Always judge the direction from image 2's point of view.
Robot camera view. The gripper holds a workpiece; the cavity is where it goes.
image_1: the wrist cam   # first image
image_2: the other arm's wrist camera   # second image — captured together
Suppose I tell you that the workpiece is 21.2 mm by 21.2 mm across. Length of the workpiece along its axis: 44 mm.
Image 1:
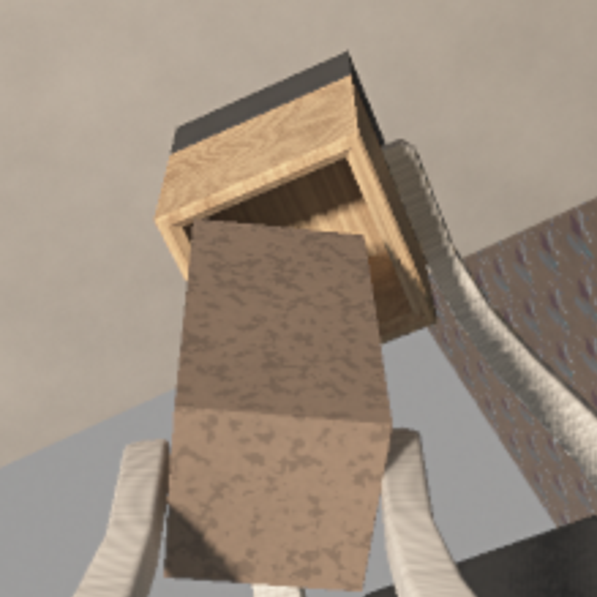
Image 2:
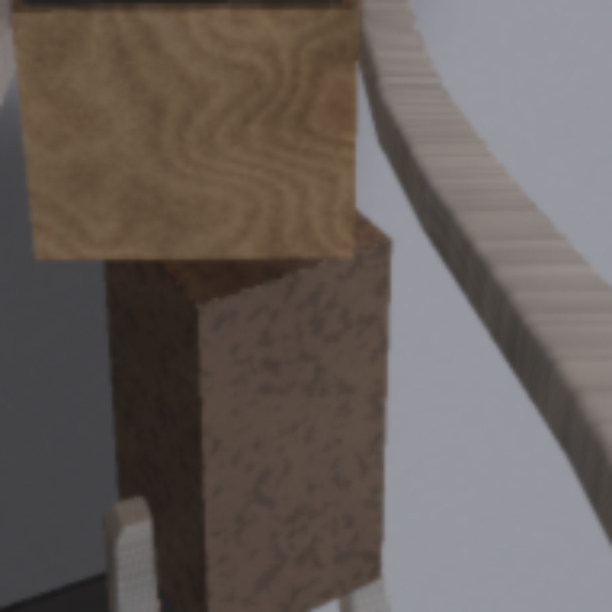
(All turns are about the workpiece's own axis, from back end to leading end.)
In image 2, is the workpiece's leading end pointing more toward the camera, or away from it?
toward
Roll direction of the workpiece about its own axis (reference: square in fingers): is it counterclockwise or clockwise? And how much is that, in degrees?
counterclockwise, 10 deg
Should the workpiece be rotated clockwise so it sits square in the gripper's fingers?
yes
